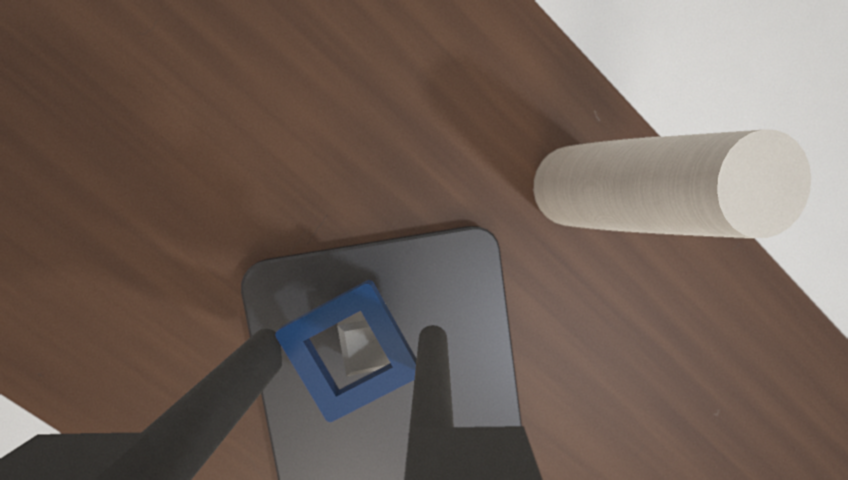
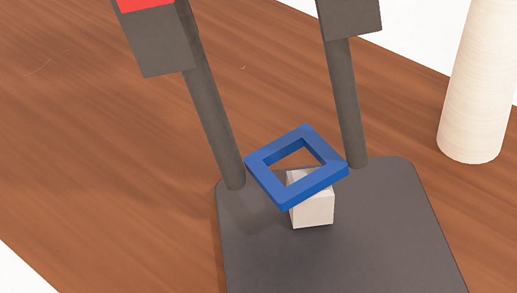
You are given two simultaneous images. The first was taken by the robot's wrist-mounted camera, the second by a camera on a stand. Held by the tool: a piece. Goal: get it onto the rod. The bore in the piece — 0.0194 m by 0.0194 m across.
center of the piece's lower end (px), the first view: (351, 348)
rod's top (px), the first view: (368, 347)
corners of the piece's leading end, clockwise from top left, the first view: (279, 327), (371, 278), (422, 368), (331, 415)
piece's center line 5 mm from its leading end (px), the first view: (348, 354)
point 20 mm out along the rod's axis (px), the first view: (373, 370)
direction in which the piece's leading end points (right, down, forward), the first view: [0.02, -0.13, 0.99]
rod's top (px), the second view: (310, 179)
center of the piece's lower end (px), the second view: (296, 170)
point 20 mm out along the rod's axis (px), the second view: (311, 144)
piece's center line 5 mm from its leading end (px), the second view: (294, 162)
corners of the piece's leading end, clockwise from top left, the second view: (244, 167), (309, 131), (351, 173), (282, 214)
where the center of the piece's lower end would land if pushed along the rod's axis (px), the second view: (296, 177)
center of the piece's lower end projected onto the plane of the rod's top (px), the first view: (350, 344)
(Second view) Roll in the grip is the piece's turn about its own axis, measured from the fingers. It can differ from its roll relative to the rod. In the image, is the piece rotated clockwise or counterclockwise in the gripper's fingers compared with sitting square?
counterclockwise
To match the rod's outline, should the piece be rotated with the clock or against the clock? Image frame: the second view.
with
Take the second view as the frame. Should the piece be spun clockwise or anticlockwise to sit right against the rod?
clockwise
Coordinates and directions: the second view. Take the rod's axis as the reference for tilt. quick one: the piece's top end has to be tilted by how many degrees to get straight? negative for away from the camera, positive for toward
-2°
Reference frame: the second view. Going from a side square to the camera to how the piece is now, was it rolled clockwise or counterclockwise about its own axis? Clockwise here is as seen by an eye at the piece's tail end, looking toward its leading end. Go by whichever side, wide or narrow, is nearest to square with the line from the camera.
counterclockwise
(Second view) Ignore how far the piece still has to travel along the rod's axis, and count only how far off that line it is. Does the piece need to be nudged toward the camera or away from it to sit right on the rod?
Toward it
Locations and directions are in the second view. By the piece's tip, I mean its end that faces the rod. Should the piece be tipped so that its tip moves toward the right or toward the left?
Its tip should move toward the left.
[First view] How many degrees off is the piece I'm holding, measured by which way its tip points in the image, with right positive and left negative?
11°
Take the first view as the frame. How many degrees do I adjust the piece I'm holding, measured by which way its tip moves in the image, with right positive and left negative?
-11°
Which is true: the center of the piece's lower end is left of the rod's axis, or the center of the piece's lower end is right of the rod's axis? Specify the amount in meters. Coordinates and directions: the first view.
0.0053 m left
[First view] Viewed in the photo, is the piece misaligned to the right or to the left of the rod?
Left
